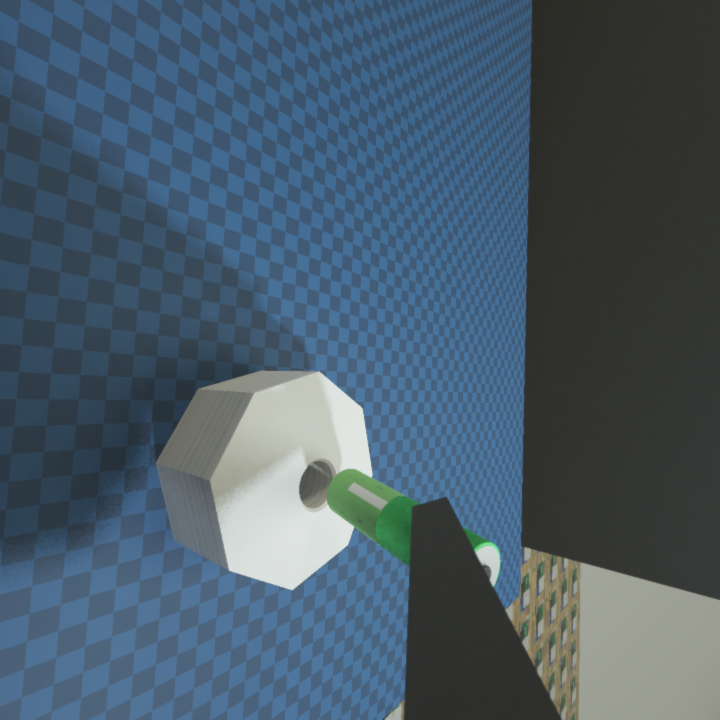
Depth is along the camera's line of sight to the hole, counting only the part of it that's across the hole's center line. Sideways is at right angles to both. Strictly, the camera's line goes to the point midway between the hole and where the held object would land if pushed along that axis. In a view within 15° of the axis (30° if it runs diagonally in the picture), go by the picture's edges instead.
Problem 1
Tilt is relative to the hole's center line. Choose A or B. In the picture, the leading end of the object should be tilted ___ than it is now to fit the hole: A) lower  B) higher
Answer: A
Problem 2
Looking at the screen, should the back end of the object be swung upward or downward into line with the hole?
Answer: upward
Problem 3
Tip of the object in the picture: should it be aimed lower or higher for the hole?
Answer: lower
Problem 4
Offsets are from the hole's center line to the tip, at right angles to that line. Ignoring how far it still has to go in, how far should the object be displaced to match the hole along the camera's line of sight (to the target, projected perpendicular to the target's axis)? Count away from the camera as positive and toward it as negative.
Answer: -4.8 mm
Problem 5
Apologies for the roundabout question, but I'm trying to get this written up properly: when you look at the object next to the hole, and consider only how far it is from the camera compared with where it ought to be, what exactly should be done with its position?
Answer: Move it closer to the camera
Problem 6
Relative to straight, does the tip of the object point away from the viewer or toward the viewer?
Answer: away
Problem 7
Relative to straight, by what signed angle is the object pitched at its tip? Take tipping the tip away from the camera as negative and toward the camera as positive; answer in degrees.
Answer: -9°
